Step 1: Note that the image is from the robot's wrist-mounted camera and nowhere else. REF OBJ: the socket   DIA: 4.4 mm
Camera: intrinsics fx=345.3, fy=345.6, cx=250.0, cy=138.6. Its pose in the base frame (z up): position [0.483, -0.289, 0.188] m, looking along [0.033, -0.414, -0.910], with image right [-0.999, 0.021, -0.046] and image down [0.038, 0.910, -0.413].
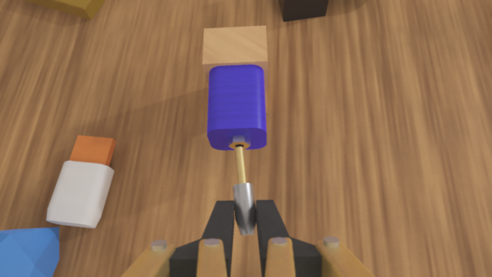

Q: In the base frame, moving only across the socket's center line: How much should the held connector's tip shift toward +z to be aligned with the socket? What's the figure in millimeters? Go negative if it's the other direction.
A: -5
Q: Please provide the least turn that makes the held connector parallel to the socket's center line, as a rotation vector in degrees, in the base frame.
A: [4, 0, -5]
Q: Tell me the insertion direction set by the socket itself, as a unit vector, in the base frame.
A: [0.00, -1.00, 0.00]
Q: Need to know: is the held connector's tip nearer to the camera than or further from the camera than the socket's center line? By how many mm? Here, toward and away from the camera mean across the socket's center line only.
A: nearer, 5 mm
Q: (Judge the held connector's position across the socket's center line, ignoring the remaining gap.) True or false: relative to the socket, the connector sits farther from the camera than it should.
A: False
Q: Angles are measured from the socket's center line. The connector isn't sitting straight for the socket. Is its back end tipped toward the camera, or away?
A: Away
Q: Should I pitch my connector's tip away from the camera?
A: Yes.
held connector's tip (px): (238, 147)
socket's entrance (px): (239, 145)
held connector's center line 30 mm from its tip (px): (245, 213)
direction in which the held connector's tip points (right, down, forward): [-0.11, -0.93, 0.35]
